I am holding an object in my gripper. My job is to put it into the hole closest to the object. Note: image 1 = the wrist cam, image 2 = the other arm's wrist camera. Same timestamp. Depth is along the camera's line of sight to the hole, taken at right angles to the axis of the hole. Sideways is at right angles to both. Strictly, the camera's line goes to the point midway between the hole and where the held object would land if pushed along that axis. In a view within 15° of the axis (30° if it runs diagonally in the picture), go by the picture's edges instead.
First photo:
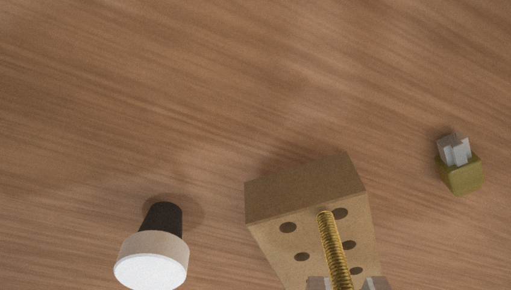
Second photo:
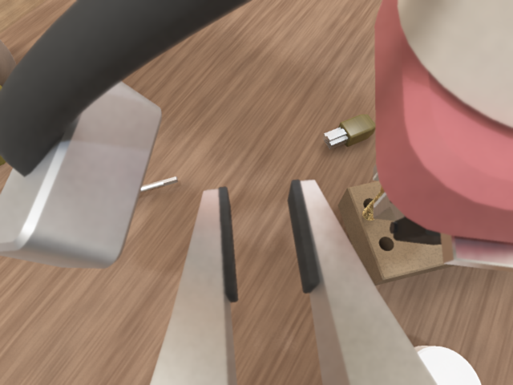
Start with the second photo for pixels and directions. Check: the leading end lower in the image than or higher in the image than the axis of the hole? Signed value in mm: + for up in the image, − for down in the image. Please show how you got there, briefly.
Leading end at [368, 214], hole at [370, 204]
Gap along the axis ≈ 2.2 mm
Pushed straight in, it lands at [367, 216]
Its miss has a component of 11.5 px down in the image
Scale that way ≈ 1.53 px/mm
Offset = 11.5 / 1.53 = 7.5 mm
Answer: -7.5
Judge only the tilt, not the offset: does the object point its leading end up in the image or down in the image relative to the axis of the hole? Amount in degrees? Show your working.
Leading end at [368, 214]
10 mm back along its center line: [373, 209]
If it were straight, that would be at [373, 208]
The difference has a component of 0.7 px down in the image
At about 1.64 px/mm, that's 0.7 / 1.64 = 0.4 mm
Its back end leans asin(0.4 / 10) = 2° that way, so its leading end points up in the image
Answer: 2 deg up
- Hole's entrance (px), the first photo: [338, 213]
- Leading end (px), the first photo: [324, 215]
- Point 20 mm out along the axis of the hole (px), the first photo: [352, 250]
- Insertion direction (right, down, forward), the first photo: [-0.05, -0.59, 0.81]
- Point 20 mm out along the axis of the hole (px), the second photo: [381, 191]
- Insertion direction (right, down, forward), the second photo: [0.01, 0.43, 0.90]
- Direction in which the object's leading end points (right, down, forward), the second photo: [0.02, 0.38, 0.92]
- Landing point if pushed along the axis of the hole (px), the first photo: [323, 211]
